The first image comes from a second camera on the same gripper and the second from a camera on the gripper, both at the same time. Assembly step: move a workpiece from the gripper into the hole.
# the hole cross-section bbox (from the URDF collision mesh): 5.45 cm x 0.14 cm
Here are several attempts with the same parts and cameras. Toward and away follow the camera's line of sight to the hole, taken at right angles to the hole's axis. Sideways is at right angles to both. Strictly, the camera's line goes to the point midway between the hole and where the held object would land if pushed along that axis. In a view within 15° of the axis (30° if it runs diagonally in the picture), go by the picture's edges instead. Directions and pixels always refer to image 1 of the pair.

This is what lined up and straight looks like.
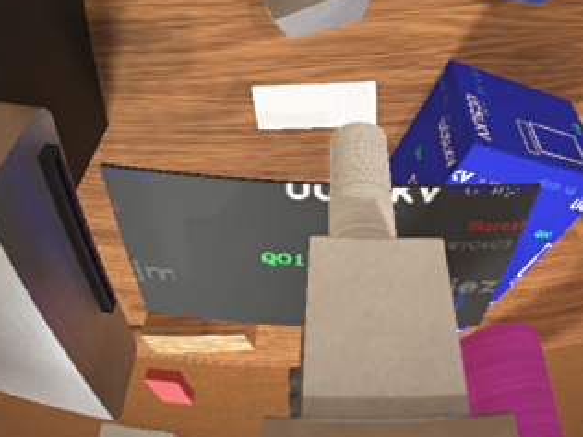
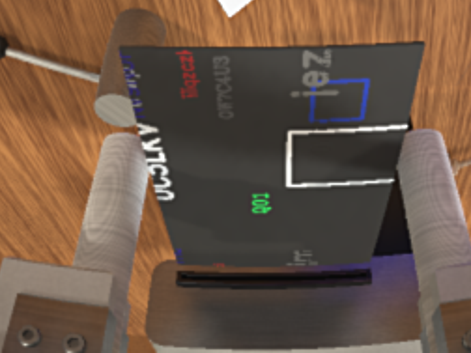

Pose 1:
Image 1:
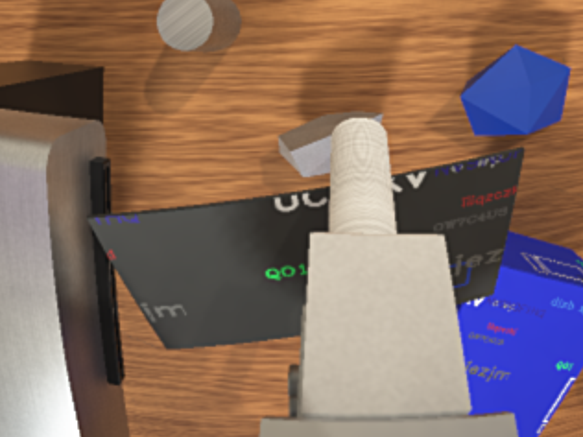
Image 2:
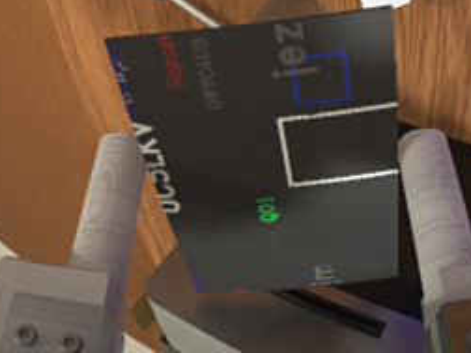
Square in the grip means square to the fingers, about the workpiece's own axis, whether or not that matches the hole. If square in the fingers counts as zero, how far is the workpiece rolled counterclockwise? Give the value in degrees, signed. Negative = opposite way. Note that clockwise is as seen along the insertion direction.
-0.6

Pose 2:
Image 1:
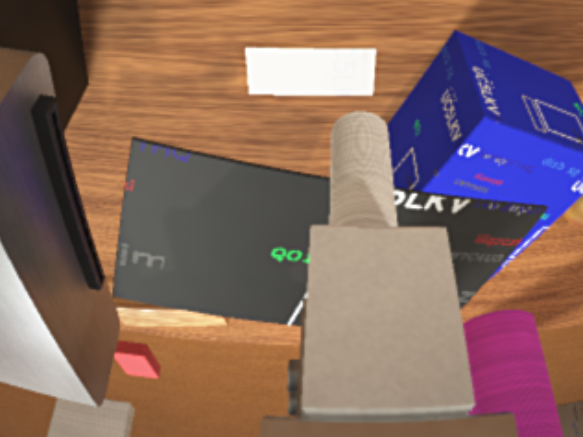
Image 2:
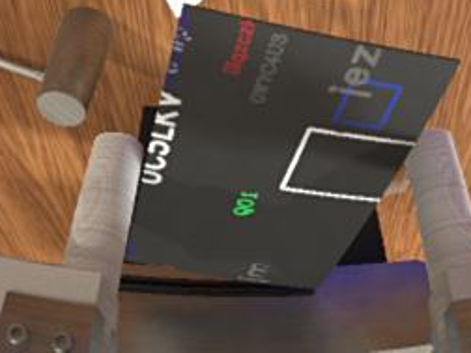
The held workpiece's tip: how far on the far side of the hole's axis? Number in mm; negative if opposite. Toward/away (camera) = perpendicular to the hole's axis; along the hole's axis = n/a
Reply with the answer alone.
+1.6
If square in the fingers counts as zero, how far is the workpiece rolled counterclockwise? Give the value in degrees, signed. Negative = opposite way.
+0.9

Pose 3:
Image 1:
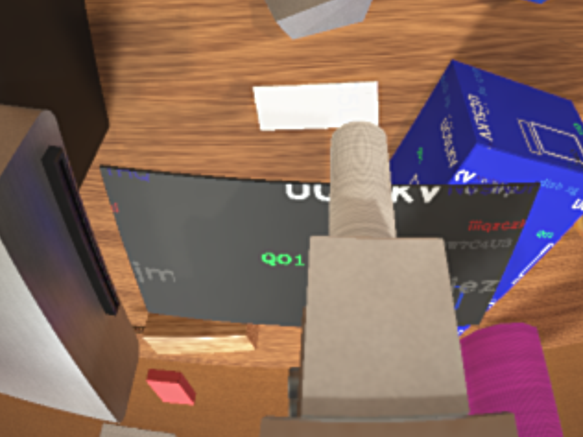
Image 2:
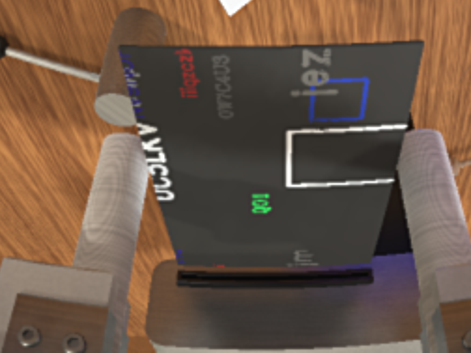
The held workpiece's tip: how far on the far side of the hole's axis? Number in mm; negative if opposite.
-0.1
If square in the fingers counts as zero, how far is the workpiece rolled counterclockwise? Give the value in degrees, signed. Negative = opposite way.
0.0

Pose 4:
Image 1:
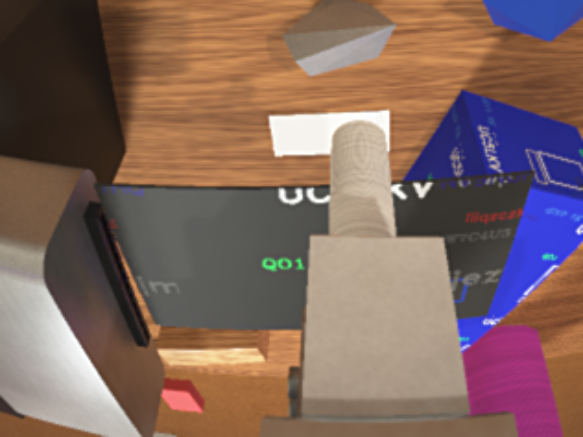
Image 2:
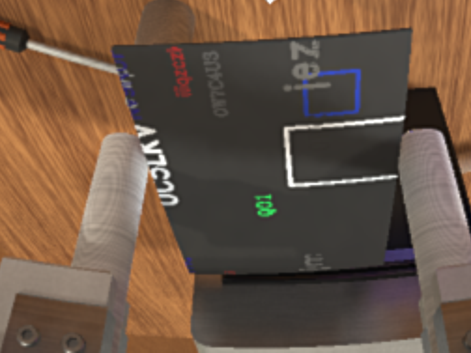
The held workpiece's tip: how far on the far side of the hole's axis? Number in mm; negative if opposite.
-9.5
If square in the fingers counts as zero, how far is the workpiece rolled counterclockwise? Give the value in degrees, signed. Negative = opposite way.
-0.1

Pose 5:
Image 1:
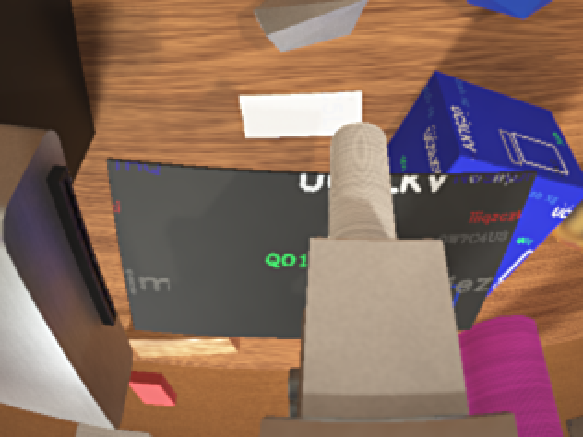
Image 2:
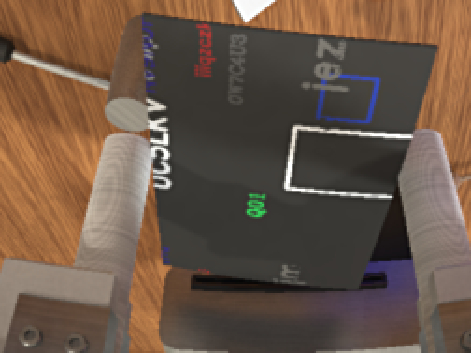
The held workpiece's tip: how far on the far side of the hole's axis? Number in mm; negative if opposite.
-9.5
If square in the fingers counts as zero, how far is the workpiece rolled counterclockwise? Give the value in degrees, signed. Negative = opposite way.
-6.5
